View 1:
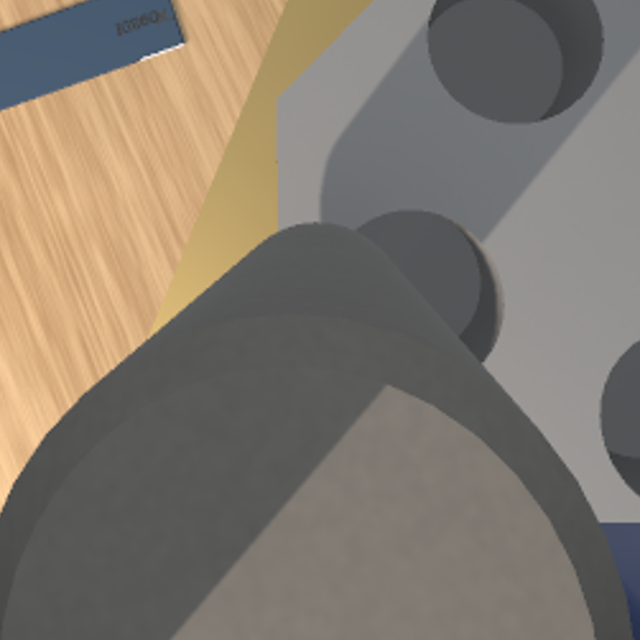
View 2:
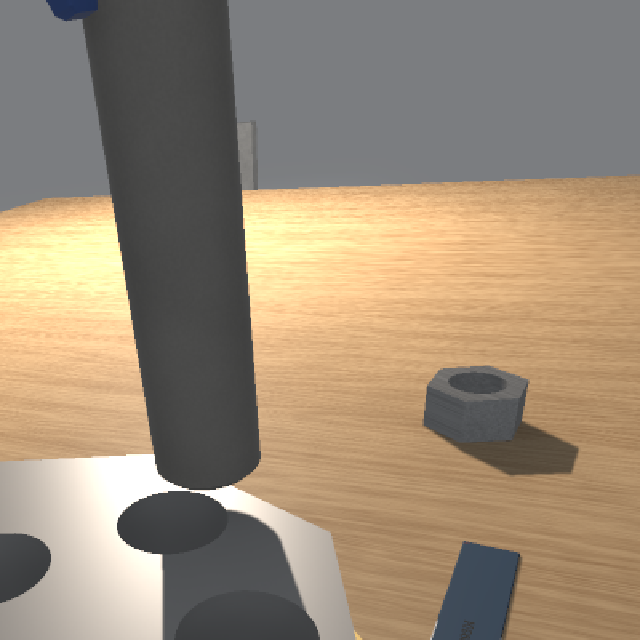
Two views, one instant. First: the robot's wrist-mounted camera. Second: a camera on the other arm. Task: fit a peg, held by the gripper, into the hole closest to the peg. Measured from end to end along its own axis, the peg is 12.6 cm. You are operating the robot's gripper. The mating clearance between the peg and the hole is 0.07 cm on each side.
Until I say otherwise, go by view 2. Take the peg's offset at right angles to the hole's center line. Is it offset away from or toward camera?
Away
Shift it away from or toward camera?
Toward
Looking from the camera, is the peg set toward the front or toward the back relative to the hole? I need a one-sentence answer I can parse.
It is set toward the back.
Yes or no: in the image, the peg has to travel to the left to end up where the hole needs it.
Yes
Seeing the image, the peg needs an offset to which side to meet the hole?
The left
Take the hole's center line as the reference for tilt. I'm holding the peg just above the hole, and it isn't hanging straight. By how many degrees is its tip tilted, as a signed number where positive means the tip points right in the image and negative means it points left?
2°
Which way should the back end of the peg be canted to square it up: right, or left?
It should be canted right.
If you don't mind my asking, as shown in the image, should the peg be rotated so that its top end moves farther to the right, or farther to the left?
Its top end should move 2° farther to the right.
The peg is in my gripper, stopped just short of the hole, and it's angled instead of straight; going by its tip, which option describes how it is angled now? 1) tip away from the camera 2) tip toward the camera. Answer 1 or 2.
1
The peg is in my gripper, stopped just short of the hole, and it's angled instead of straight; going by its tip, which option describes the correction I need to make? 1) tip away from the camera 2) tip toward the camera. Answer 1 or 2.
2
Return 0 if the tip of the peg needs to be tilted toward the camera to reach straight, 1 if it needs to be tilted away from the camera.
0
